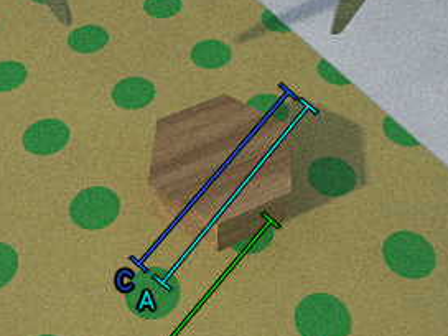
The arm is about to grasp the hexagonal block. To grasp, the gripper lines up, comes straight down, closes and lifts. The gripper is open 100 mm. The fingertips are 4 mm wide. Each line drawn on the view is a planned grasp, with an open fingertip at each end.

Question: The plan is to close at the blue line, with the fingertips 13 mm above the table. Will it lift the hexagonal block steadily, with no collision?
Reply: Yes.
